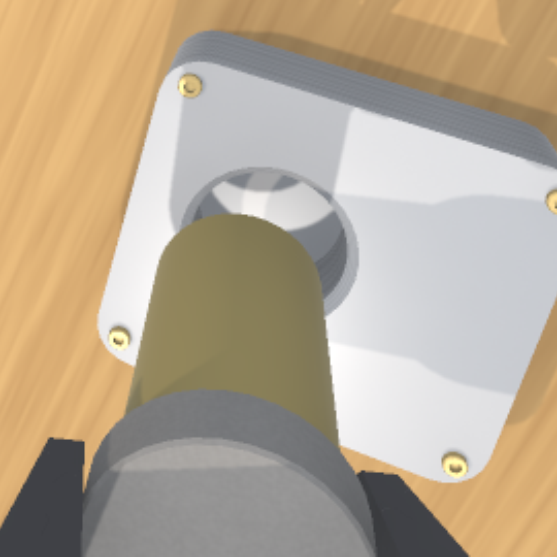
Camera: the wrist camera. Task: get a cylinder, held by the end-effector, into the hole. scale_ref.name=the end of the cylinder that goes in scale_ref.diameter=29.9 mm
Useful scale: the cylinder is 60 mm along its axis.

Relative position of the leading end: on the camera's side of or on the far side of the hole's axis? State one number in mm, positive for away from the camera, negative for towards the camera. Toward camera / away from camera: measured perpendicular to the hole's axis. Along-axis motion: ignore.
2
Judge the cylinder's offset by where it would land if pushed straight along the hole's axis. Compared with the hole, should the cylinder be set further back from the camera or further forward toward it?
Further forward
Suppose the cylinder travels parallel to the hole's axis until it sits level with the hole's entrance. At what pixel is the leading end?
(242, 253)
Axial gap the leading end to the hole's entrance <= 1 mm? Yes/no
no
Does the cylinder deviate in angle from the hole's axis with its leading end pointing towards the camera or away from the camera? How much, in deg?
1 deg away
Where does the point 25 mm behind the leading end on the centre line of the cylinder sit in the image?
(232, 380)
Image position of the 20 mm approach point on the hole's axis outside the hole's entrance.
(262, 309)
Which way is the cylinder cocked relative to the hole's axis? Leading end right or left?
left
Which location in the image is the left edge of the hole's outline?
(189, 235)
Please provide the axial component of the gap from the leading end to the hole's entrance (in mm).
13
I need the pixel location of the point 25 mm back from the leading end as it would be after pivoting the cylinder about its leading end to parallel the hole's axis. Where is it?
(225, 380)
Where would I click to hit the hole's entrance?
(266, 249)
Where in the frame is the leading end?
(237, 290)
